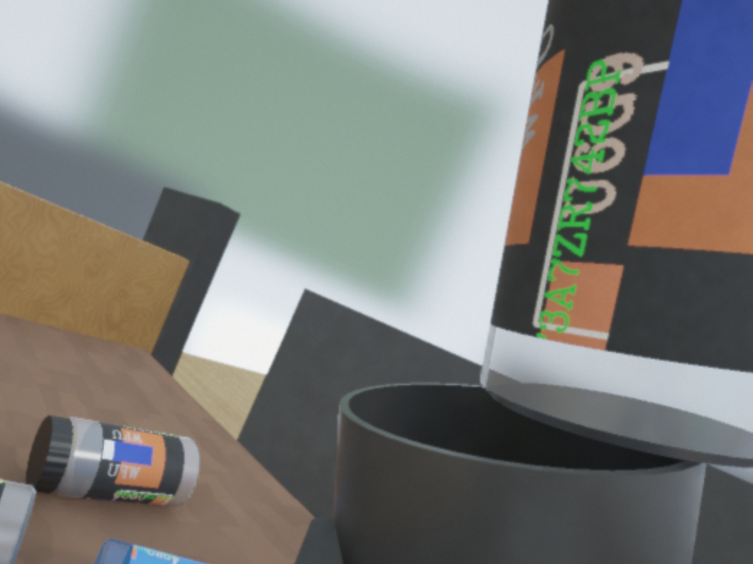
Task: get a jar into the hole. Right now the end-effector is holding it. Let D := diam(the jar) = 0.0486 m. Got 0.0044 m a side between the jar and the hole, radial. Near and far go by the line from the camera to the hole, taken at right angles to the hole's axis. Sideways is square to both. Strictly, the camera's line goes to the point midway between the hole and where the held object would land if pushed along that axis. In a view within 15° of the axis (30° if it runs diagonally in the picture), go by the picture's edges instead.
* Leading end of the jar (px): (621, 415)
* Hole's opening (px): (499, 414)
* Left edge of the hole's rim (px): (358, 393)
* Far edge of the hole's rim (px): (514, 390)
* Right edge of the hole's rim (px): (689, 443)
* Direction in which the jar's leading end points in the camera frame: [-0.11, 0.98, 0.17]
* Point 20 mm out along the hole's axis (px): (509, 309)
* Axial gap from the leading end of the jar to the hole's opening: 2.0 mm
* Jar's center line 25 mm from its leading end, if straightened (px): (638, 274)
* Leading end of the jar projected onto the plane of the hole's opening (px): (619, 426)
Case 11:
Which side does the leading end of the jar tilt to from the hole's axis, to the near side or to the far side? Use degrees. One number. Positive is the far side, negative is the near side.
0.7
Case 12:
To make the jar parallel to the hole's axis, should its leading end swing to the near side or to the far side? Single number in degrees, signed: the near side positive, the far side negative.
0.7
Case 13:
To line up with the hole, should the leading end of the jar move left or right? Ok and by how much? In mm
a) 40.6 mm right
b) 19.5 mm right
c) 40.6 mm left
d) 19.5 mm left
d
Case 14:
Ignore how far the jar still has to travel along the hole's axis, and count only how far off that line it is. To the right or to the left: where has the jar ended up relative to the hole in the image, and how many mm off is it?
To the right, 19.5 mm
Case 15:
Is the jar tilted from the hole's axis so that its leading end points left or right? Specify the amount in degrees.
4.8 degrees left
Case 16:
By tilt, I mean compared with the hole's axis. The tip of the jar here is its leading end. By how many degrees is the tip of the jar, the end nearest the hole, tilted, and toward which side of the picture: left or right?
4.8° to the left
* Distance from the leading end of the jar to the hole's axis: 20.2 mm
